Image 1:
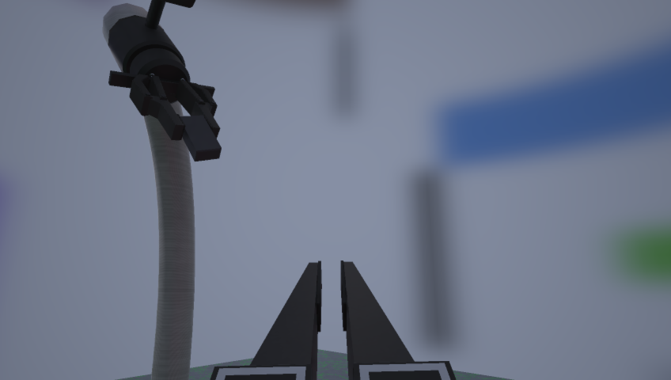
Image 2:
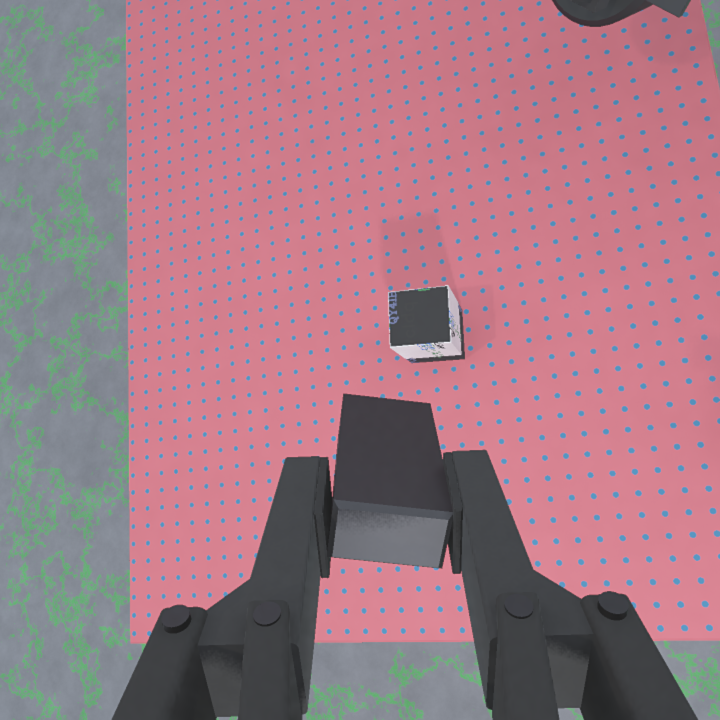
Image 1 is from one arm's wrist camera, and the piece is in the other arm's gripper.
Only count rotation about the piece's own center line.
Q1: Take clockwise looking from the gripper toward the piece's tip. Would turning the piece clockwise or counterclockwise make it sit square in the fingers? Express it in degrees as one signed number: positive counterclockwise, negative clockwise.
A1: 10
